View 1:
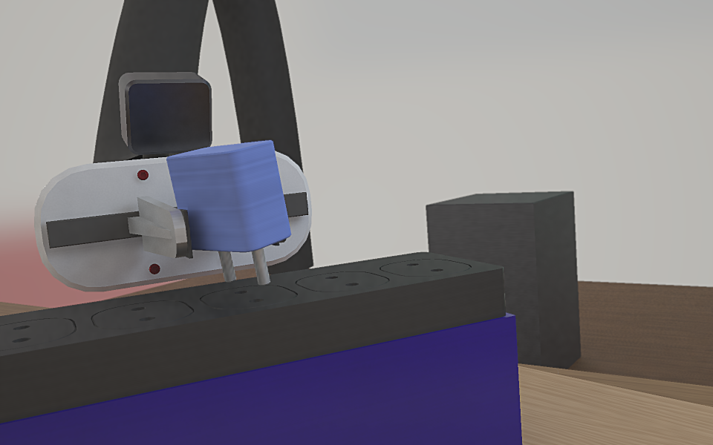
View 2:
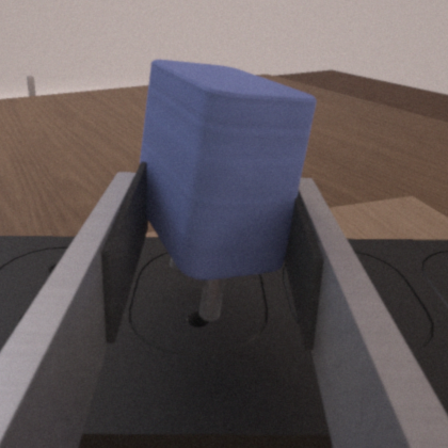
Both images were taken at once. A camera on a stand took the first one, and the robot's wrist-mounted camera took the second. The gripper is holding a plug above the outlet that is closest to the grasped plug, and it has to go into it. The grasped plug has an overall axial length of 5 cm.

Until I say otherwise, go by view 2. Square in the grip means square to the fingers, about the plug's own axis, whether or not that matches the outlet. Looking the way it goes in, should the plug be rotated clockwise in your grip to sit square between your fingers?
Yes

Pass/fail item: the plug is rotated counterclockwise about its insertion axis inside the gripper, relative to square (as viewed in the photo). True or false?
True

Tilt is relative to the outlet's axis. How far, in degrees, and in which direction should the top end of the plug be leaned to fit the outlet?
8° to the left

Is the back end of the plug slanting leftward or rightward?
It slants rightward.

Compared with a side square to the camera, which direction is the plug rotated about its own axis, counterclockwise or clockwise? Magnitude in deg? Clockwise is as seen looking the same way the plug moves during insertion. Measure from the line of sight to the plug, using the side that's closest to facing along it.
counterclockwise, 27 degrees

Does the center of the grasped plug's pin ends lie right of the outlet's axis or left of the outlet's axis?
left

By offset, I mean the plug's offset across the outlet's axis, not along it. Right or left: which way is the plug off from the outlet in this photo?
It's off to the left.

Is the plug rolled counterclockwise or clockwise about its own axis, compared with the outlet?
counterclockwise

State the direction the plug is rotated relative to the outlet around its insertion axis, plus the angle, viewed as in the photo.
counterclockwise, 24°

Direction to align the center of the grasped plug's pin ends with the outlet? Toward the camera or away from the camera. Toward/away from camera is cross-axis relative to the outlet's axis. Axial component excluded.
away

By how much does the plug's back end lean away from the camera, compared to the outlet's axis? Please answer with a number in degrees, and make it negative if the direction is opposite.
3

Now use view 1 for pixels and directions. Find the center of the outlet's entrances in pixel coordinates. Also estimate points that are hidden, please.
(248, 296)

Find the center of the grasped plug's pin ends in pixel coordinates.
(247, 282)

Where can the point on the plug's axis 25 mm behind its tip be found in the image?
(233, 217)

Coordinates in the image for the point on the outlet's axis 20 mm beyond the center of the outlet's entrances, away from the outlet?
(243, 242)

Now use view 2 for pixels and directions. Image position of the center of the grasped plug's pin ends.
(192, 290)

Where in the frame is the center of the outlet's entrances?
(199, 292)

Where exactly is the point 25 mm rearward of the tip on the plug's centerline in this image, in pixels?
(208, 190)

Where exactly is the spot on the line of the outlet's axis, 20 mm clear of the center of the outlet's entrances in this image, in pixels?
(199, 219)

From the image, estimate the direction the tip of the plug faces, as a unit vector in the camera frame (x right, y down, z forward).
[-0.15, 0.96, 0.24]

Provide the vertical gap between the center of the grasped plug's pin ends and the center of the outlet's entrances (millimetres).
4.2 mm

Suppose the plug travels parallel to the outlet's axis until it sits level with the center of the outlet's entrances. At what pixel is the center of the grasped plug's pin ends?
(192, 305)

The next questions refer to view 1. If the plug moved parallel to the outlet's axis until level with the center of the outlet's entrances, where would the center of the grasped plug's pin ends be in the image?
(248, 293)

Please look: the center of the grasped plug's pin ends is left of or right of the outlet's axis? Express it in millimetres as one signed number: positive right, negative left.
0.1
